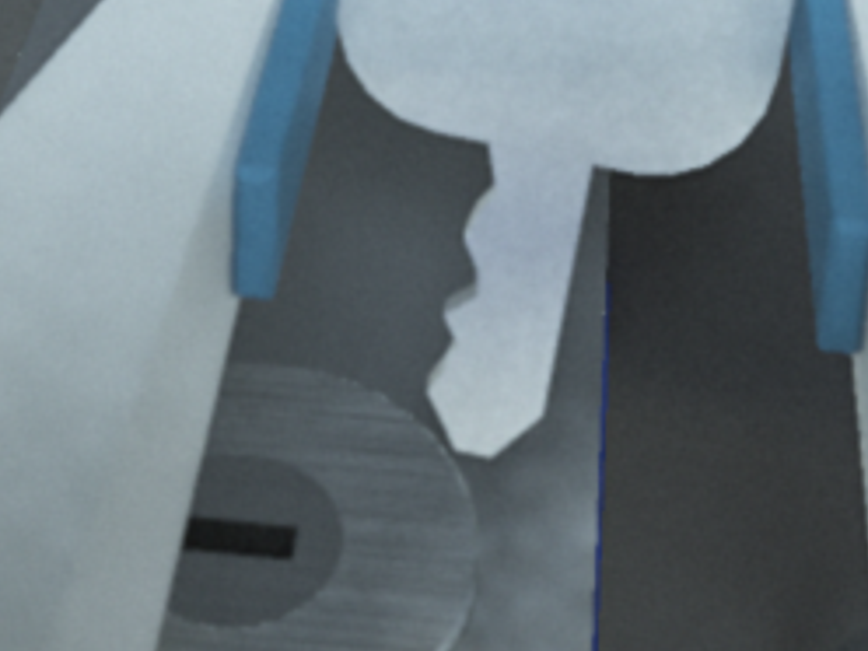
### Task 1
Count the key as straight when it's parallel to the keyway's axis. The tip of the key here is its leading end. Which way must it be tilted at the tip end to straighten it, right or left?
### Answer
right
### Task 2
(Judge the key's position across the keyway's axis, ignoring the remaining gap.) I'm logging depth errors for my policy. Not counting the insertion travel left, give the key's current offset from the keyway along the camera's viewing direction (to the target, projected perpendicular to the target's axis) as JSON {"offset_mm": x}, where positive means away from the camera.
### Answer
{"offset_mm": -1.2}
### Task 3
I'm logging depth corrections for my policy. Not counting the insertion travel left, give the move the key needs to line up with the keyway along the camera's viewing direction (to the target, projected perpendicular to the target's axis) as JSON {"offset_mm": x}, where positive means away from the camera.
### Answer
{"offset_mm": 1.2}
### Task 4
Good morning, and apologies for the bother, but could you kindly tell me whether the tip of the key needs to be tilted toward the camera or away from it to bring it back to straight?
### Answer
Away
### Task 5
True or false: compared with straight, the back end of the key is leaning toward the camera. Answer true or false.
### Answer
false
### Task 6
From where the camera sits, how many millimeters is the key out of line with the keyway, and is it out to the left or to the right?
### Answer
14.0 mm, to the right
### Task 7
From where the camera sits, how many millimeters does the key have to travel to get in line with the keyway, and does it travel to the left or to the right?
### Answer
14.0 mm, to the left
